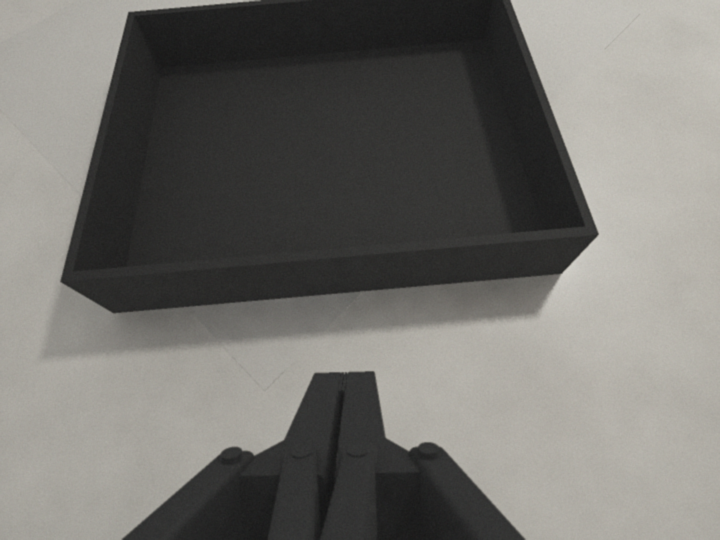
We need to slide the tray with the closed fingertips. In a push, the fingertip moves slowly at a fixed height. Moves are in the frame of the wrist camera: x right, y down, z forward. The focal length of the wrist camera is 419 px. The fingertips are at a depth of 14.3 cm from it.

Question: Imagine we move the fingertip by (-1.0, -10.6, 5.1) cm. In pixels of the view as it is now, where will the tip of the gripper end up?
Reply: (327, 139)

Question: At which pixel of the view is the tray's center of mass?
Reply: (327, 141)

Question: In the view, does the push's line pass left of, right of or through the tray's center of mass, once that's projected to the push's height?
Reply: Through it

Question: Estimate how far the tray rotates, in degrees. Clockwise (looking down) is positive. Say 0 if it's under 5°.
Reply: 0

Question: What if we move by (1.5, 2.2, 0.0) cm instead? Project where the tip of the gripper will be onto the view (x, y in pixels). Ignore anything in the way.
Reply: (388, 467)

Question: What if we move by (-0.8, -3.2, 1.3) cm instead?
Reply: (326, 304)

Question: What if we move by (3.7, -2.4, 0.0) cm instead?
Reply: (455, 331)

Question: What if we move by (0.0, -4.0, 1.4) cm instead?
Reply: (346, 283)
